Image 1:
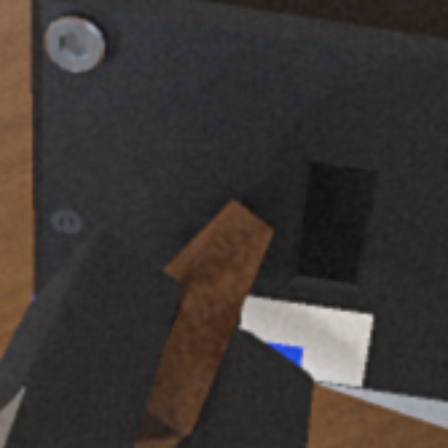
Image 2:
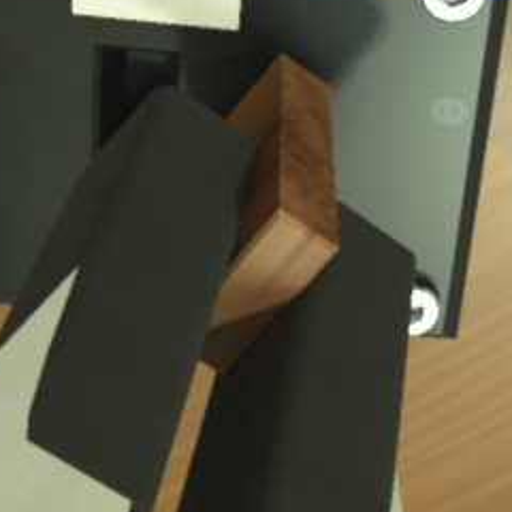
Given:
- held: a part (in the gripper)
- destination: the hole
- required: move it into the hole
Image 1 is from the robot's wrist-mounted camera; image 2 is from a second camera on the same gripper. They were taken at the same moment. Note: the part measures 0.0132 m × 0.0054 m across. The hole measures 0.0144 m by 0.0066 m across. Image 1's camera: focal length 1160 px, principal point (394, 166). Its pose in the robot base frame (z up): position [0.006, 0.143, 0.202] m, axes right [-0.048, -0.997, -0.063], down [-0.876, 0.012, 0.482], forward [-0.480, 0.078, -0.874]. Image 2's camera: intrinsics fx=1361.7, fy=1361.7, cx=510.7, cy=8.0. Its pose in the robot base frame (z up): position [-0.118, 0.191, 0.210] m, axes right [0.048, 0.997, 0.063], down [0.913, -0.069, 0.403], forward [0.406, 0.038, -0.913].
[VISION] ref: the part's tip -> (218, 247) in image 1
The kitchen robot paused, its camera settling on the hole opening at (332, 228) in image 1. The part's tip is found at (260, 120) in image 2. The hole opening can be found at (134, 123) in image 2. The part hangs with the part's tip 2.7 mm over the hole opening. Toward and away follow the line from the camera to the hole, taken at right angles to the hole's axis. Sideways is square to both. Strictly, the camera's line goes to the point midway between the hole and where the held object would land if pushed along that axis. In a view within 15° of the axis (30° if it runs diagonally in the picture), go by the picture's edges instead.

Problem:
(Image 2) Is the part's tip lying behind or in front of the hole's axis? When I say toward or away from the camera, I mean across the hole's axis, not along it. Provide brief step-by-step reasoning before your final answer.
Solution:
Image 2: tip at (260, 120), hole at (134, 123)
Image 1: tip at (218, 247), hole at (332, 228)
Let g be the gap along the axis, d the offset away from image 2's camera, and s the offset to the right in image 2
s ≈ 10.8 mm
In image 2 it looks -4.0 mm out along the axis: 0.51 g + 0.86 d - 0.07 s = -4.0
In image 1 it looks 4.5 mm out along the axis: 0.54 g - 0.83 d - 0.13 s = 4.5
Solving: g = 2.7 mm, d = -5.4 mm
Answer: In front
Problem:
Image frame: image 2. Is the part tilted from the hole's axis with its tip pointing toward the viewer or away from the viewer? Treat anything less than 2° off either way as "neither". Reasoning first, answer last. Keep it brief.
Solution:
Tip at (260, 120)
20 mm back along its center line: (255, 228)
If it were straight, that would be at (233, 243)
The difference has a component of 19.1 px toward the viewer
At about 10.95 px/mm, that's 19.1 / 10.95 = 1.7 mm
Its rear end leans asin(1.7 / 20) = 5° that way, so its tip points away from the viewer
Answer: Away
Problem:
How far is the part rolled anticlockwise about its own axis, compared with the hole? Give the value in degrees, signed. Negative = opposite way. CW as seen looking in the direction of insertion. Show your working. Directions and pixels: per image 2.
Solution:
Across its tip, its midline runs from (236, 104) to (284, 136)
Matched to the hole, that would run from (230, 119) to (290, 122)
So it's rolled about 33° clockwise
Answer: -33
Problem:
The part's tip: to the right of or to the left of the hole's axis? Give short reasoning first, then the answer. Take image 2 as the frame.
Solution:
Tip at (260, 120), hole at (134, 123)
Gap along the axis ≈ 2.7 mm
Pushed straight in, it lands at (263, 107)
Its miss has a component of 118.6 px to the right
Scale that way ≈ 10.95 px/mm
Offset = 118.6 / 10.95 = 10.8 mm
Answer: Right
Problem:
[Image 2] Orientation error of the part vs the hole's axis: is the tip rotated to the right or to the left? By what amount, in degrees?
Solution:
Left, 3°
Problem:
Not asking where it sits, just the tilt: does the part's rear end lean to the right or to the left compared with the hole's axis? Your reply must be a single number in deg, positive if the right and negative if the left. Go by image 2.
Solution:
3
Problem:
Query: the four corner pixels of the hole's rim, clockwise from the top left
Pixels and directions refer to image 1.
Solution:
(309, 165), (372, 175), (354, 287), (295, 278)
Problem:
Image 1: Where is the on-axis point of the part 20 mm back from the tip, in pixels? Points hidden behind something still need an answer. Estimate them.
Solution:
(158, 375)
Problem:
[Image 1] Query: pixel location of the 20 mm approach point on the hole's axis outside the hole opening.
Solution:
(309, 342)
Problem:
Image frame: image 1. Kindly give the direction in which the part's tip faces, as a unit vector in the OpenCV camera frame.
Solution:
[0.15, -0.53, 0.83]
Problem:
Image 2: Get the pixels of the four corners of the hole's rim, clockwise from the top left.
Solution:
(100, 50), (174, 57), (167, 192), (96, 186)
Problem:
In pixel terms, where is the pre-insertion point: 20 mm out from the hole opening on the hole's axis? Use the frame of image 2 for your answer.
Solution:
(87, 243)
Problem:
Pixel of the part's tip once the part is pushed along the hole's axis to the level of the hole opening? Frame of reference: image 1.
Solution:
(223, 234)
